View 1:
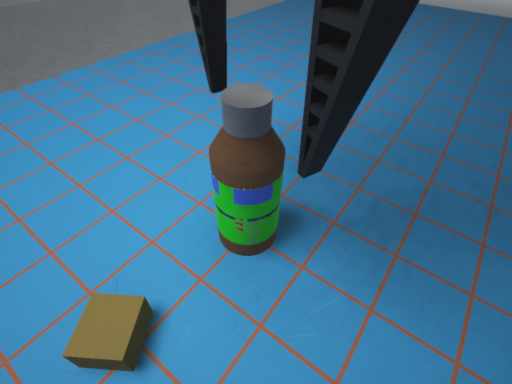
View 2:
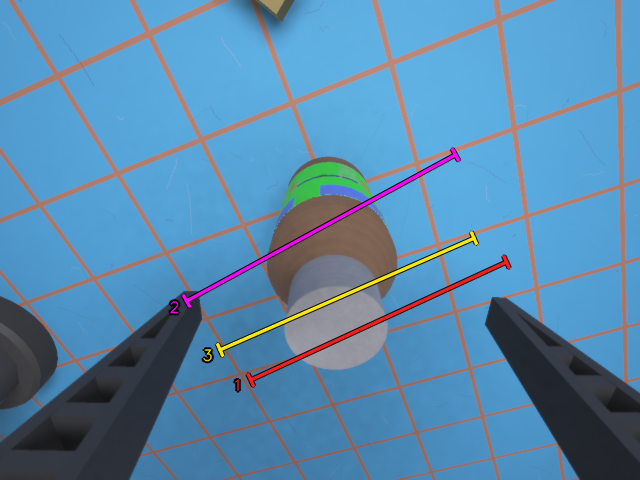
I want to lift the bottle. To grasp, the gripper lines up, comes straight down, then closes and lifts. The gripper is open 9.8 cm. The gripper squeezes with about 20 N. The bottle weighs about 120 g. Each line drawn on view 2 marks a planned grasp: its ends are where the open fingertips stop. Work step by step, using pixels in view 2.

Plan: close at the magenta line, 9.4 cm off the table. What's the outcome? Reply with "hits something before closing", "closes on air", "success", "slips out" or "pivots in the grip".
Open fingertips: [186, 301] and [455, 154]
Way in: clear.
The fingers overlap it by 2.4 cm from their tips.
They meet a corner or a slope.
That's too steep for friction to hold.
Answer: slips out
